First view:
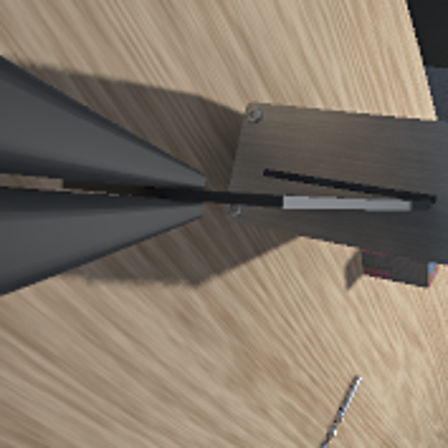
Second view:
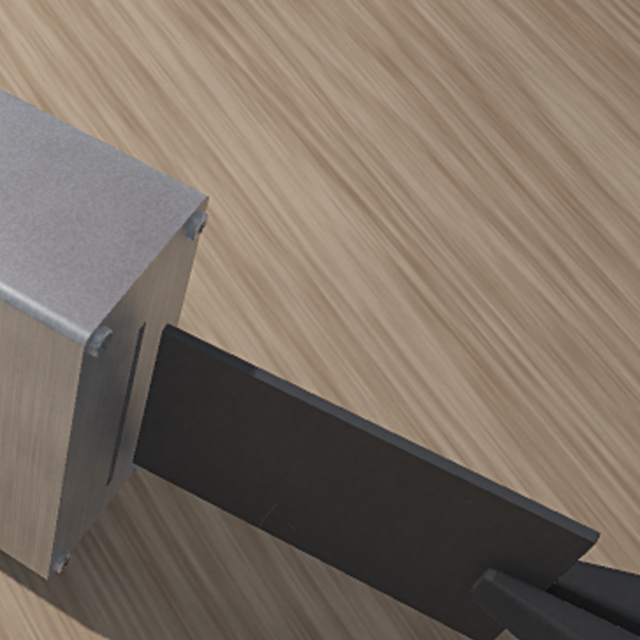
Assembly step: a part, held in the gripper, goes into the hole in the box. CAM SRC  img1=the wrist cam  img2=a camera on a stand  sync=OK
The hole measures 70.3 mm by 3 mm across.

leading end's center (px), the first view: (339, 201)
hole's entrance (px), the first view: (344, 185)
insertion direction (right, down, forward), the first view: [0.56, 0.25, 0.79]
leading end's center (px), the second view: (148, 398)
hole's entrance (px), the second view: (124, 411)
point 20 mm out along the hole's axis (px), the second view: (195, 453)
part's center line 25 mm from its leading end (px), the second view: (241, 446)
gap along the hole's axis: 2.8 mm
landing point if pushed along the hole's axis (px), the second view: (138, 393)
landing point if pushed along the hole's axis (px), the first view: (342, 202)
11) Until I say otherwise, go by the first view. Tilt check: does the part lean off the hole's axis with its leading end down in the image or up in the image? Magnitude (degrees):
5.3 degrees up
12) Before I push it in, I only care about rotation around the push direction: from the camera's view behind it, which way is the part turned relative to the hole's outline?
Counterclockwise
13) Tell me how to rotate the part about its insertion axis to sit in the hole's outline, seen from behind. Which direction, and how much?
Clockwise, 6.3 degrees
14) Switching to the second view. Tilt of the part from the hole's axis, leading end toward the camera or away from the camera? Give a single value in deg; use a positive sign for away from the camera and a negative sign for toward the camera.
-4.1
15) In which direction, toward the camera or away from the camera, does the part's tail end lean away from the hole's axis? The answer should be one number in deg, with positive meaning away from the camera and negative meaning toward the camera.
4.1
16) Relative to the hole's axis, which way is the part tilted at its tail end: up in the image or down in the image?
up
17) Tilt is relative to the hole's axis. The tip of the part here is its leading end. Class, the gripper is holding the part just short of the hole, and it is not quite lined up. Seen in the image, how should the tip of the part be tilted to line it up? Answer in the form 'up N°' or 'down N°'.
up 3.5°
